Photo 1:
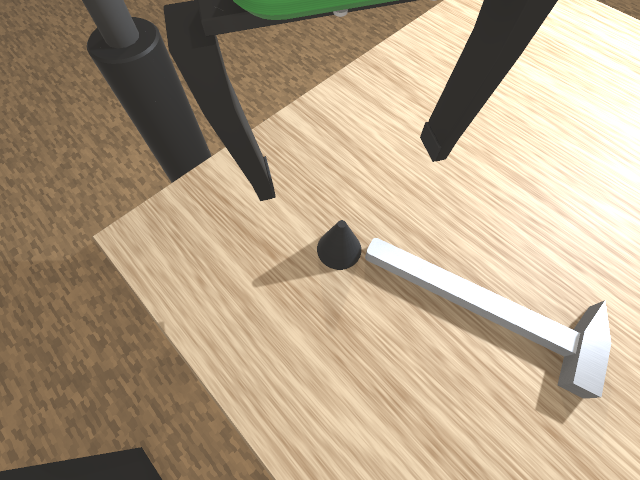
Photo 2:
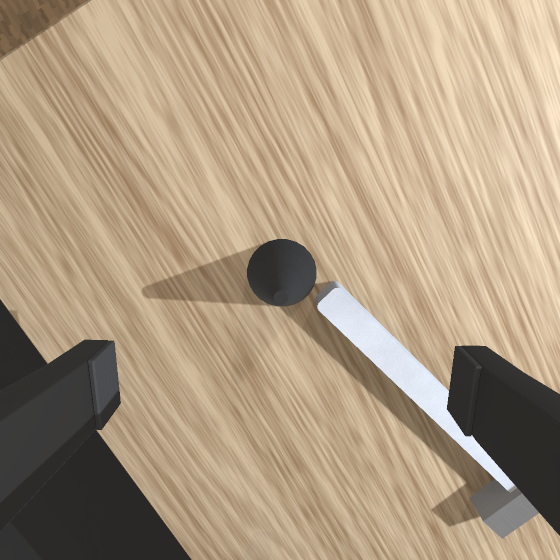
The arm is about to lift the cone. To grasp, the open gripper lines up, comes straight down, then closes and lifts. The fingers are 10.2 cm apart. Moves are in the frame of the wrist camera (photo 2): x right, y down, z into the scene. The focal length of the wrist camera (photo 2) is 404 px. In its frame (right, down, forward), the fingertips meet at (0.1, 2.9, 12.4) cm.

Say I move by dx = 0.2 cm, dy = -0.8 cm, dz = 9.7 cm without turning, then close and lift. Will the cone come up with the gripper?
No

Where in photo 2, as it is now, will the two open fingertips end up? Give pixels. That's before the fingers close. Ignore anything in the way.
(191, 318) and (378, 320)

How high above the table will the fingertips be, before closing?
3.0 cm

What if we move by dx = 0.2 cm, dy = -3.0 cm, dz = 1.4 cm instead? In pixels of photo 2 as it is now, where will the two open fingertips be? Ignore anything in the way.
(141, 276) and (438, 280)

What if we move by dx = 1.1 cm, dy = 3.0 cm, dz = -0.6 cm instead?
(147, 478) and (496, 485)

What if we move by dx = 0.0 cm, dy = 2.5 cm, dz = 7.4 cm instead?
(178, 389) and (386, 392)

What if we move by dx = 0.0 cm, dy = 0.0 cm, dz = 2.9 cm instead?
(149, 354) and (417, 358)
